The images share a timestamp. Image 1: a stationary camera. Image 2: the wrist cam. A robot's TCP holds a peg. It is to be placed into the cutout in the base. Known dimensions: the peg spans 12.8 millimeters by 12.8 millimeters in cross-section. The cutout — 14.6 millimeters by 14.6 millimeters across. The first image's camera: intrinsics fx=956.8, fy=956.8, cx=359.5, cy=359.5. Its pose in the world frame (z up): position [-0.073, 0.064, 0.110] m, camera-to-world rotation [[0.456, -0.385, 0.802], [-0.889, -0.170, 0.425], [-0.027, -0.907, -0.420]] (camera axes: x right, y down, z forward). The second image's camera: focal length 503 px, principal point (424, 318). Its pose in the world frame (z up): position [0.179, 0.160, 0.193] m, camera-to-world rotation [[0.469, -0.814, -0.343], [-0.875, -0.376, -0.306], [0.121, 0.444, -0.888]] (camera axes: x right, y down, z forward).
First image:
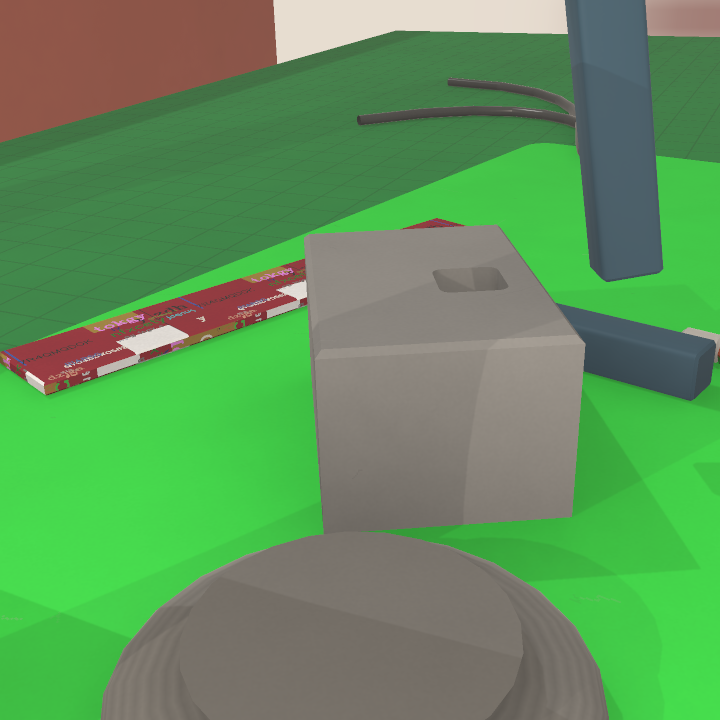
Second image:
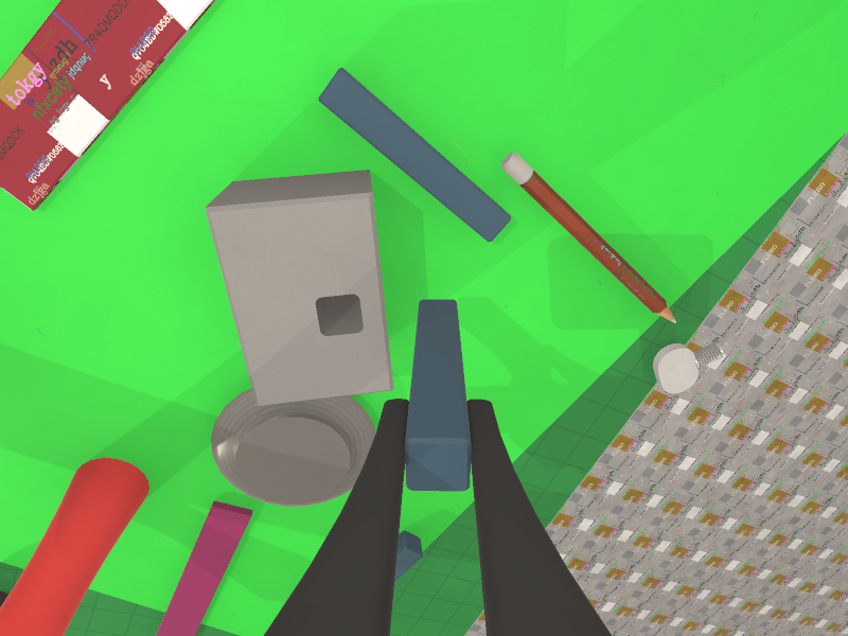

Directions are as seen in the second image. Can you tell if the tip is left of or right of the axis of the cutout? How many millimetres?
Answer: 33 mm right

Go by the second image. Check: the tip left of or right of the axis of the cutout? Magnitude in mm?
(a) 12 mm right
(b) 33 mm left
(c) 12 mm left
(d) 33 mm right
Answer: d

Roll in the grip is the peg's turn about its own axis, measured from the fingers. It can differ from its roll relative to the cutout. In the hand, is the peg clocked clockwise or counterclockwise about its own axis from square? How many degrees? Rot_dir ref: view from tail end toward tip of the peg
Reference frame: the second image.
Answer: 0.0°

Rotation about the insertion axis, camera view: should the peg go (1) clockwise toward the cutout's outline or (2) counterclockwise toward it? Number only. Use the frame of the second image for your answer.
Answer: 2

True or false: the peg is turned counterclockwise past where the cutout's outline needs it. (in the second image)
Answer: False

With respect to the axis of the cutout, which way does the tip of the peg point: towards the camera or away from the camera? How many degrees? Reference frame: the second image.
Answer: 5.1° away

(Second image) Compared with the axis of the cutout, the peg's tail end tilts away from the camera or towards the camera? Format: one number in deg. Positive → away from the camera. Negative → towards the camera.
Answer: -5.1

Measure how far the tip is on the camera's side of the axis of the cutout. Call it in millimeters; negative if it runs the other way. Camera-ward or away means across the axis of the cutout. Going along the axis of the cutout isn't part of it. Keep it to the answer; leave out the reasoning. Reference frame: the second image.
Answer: -4
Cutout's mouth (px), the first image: (469, 279)
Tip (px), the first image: (625, 270)
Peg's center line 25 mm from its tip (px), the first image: (616, 152)
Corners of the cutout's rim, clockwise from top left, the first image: (430, 269), (496, 266), (510, 289), (441, 293)
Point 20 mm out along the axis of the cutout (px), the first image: (471, 187)
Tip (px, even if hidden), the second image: (437, 316)
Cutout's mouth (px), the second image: (339, 315)
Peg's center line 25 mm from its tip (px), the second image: (437, 348)
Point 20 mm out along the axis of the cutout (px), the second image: (338, 344)
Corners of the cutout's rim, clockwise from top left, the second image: (314, 298), (359, 293), (364, 332), (321, 336)
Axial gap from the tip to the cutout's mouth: 1 mm
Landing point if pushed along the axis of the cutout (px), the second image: (437, 314)
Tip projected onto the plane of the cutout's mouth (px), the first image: (625, 276)
